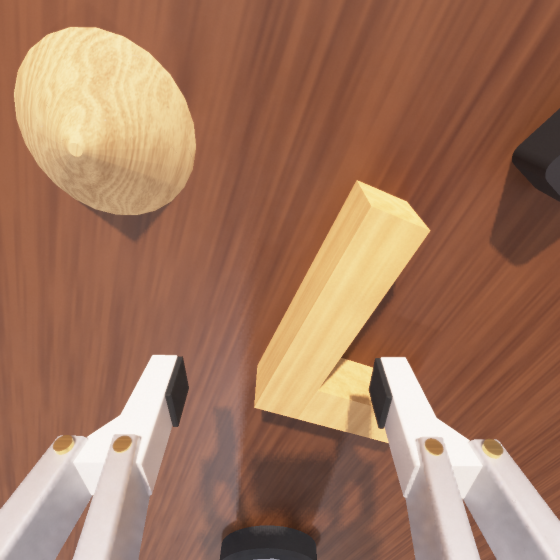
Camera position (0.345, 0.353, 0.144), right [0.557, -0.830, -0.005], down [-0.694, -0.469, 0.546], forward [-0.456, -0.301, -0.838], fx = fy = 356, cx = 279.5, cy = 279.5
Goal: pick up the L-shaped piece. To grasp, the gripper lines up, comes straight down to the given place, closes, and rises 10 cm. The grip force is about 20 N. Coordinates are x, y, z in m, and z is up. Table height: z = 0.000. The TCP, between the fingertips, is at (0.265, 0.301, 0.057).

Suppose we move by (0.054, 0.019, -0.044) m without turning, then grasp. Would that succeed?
No.
